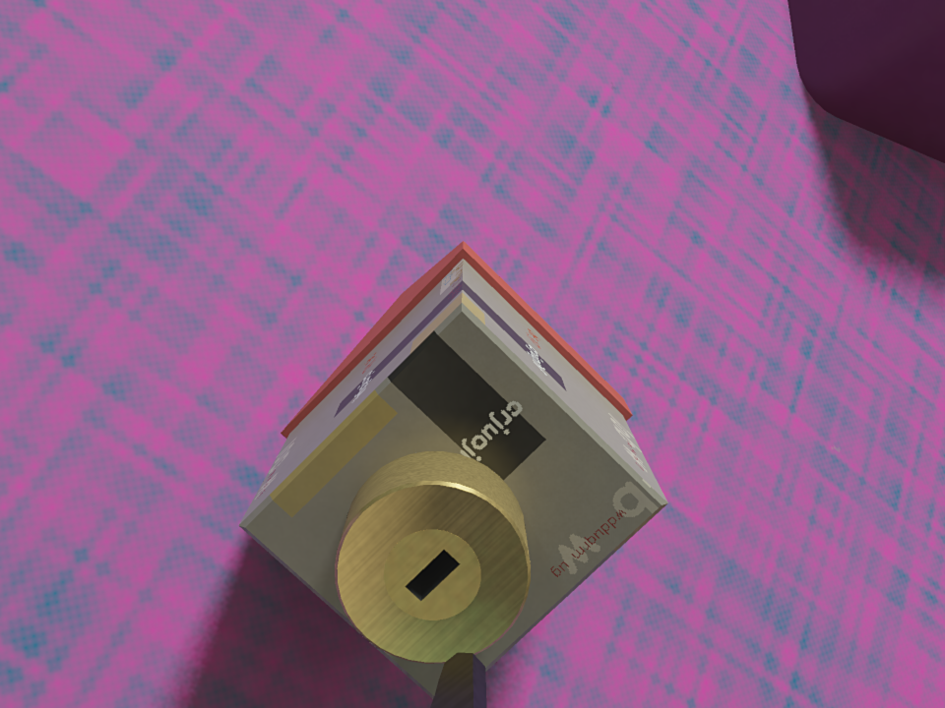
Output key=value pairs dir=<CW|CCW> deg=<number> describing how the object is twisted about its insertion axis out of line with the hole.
dir=CW deg=4.7
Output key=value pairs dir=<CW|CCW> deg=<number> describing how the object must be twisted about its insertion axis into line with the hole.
dir=CCW deg=4.7
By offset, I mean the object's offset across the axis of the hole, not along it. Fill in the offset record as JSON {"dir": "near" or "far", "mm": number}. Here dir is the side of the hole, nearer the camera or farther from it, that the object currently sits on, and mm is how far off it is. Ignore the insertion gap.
{"dir": "far", "mm": 3}
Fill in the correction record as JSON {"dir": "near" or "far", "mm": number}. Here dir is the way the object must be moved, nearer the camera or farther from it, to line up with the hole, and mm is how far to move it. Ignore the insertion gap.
{"dir": "near", "mm": 3}
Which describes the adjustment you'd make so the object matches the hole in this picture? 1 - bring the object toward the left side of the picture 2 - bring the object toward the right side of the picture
1
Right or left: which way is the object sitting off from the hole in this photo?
right
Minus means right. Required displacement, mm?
3 mm
